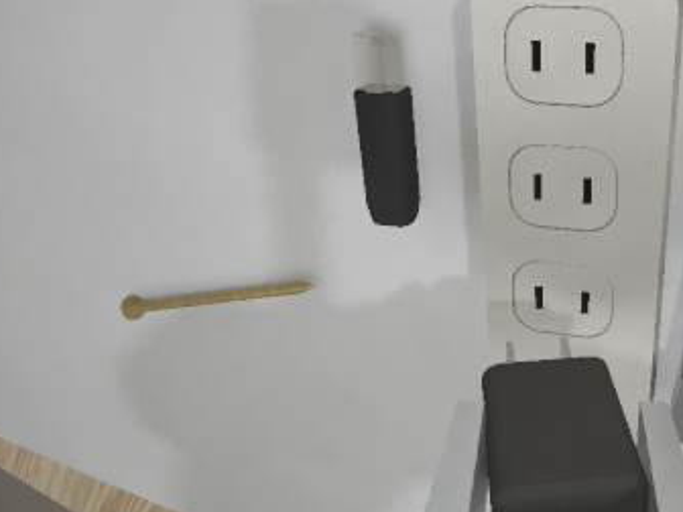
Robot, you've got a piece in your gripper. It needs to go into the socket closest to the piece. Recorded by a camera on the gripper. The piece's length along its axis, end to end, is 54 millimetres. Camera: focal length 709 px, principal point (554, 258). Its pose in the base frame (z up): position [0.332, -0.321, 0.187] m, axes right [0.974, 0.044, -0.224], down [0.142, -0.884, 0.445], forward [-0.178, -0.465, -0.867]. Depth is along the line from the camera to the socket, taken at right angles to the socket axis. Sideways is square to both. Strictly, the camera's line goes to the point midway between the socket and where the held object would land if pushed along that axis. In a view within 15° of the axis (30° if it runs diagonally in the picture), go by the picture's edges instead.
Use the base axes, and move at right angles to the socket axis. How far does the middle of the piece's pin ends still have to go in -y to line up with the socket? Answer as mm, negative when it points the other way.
2
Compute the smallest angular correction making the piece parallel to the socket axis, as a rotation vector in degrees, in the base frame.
[2, -21, 0]
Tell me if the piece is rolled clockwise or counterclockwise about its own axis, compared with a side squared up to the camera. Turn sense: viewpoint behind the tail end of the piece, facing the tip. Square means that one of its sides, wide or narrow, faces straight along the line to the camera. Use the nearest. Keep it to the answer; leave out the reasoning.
clockwise
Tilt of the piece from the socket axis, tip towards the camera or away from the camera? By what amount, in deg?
8° away
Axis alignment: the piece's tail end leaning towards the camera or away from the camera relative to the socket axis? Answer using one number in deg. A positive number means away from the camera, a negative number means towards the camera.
-8
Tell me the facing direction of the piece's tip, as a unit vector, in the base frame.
[-0.35, -0.03, -0.93]
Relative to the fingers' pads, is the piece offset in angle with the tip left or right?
left
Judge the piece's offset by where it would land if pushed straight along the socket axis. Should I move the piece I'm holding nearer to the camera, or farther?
I should move it farther.
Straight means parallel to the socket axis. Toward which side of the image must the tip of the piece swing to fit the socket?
Right
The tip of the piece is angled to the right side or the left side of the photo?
It is angled to the left side.
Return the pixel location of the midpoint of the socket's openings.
(561, 300)
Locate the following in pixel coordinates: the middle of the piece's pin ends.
(536, 349)
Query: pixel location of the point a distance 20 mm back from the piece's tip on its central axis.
(547, 402)
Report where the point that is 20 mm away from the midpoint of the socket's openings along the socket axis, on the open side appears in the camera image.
(544, 340)
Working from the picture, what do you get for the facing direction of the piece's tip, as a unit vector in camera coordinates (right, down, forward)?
[-0.14, -0.44, 0.89]
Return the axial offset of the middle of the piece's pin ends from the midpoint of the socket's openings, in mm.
27
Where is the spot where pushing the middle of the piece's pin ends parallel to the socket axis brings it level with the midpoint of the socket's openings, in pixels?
(561, 292)
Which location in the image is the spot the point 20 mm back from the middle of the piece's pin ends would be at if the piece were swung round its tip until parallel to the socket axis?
(512, 402)
